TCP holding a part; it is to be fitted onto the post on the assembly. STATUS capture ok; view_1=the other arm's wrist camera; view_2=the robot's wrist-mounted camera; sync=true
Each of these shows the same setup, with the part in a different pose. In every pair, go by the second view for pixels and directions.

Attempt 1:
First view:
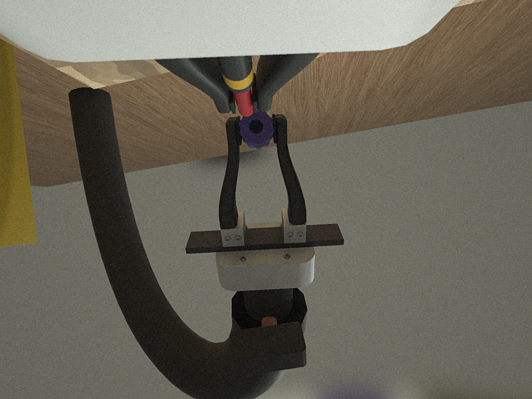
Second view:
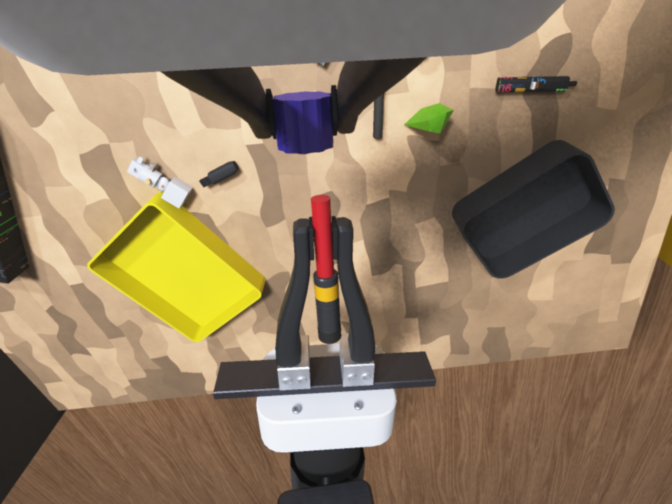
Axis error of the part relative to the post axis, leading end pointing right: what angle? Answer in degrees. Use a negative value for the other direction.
0

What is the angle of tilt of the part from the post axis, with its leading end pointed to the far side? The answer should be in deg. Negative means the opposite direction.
0

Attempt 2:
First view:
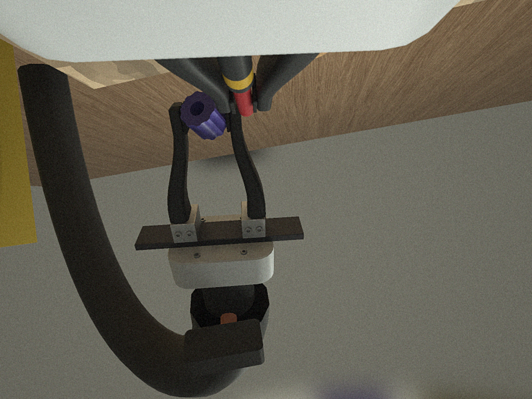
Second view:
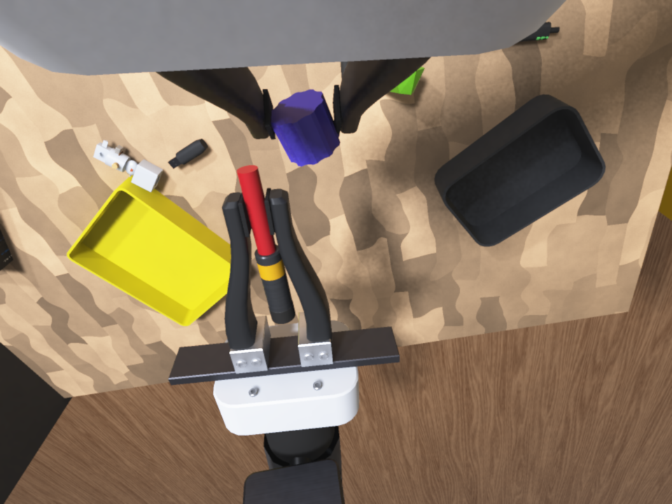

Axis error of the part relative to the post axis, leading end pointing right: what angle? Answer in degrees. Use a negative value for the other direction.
17

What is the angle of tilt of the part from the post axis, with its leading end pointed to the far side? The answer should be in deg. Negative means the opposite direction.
12

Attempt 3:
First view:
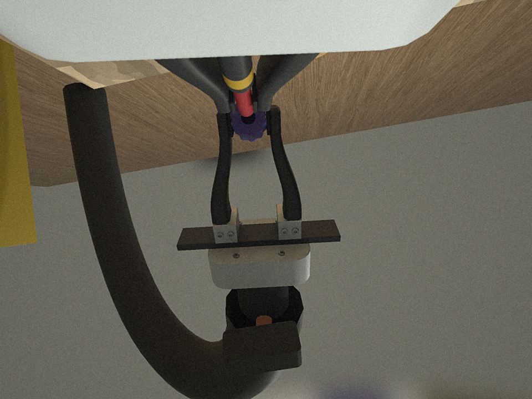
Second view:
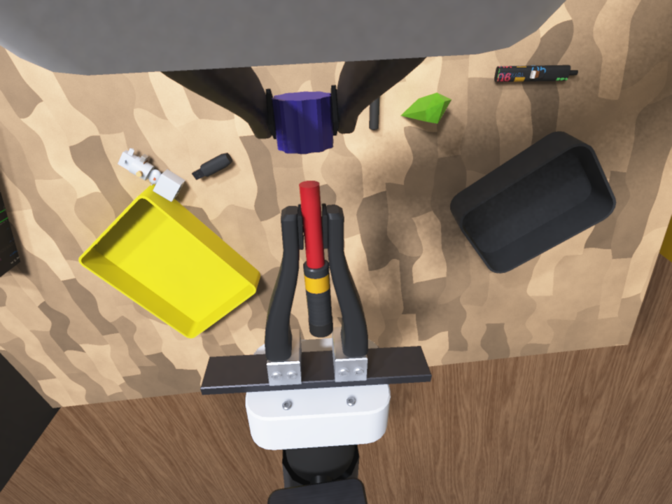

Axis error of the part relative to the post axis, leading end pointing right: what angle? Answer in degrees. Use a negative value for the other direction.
0

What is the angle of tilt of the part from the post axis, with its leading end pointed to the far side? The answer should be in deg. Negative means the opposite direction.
0

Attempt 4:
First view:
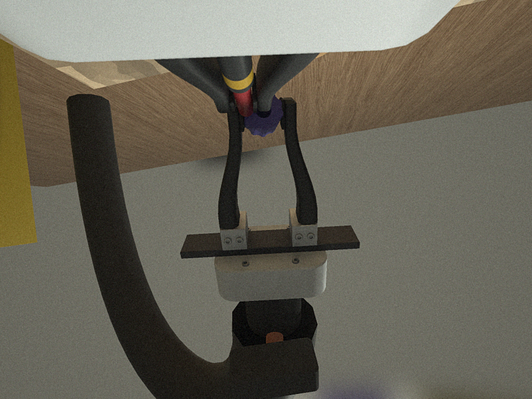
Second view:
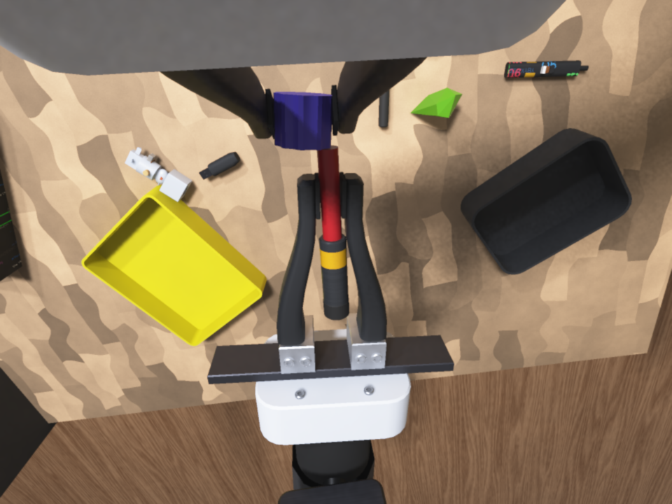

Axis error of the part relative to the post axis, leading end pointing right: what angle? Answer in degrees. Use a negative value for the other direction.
-6

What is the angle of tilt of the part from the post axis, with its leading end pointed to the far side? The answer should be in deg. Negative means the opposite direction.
-1
